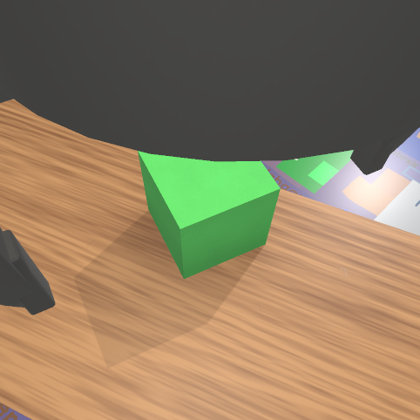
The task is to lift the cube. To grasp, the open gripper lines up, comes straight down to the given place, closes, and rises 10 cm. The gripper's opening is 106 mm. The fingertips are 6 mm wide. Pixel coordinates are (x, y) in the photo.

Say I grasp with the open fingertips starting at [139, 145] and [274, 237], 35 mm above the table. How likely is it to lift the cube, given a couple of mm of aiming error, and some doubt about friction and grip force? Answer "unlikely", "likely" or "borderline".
likely
